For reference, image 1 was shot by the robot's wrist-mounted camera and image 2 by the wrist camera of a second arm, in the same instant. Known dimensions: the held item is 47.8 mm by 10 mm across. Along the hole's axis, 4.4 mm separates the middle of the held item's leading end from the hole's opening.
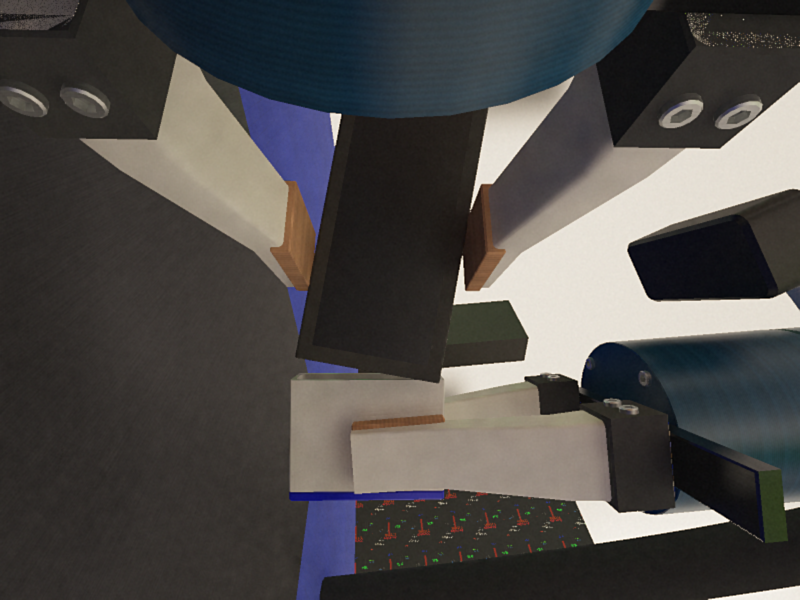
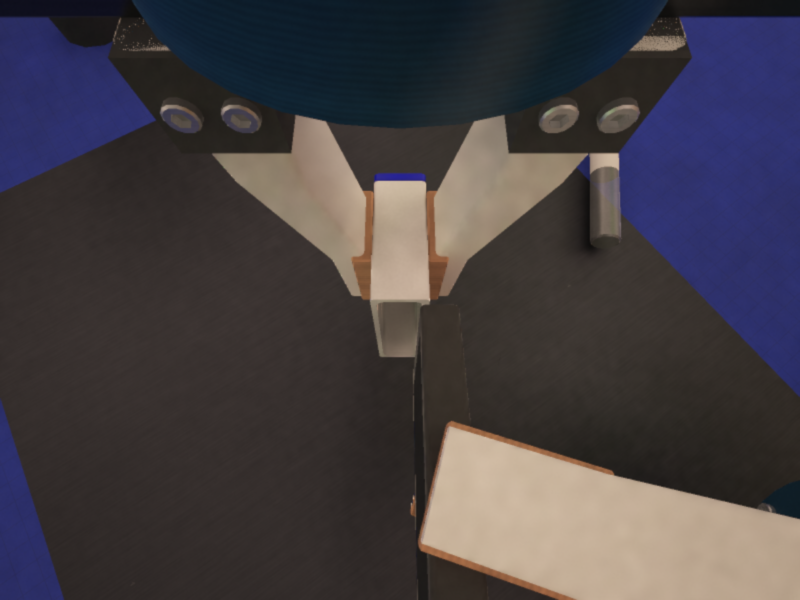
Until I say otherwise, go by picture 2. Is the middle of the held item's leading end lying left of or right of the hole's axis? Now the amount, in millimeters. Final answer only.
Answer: right, 9.9 mm
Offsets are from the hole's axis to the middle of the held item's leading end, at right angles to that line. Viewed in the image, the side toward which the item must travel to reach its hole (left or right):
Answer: Left
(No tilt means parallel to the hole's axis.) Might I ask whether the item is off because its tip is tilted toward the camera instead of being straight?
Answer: No
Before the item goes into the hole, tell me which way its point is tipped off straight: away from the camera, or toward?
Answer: Away
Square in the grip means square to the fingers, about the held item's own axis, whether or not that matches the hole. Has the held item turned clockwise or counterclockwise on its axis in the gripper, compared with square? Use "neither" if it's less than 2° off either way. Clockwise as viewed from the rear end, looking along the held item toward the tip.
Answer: neither
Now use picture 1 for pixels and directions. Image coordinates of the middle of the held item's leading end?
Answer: (368,368)
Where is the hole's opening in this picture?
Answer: (368,376)
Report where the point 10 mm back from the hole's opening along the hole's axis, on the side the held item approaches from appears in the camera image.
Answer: (368,348)
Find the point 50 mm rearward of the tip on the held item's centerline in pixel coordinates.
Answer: (395,222)
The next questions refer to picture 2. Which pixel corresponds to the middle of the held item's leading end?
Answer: (432,347)
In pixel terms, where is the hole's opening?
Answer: (399,334)
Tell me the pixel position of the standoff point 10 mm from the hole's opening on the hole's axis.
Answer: (399,365)
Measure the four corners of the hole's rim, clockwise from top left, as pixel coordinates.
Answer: (376,302), (423,302), (416,355), (383,355)
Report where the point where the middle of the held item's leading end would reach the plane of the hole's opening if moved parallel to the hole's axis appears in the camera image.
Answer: (431,333)
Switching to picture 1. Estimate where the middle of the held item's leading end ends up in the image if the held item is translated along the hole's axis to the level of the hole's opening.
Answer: (368,381)
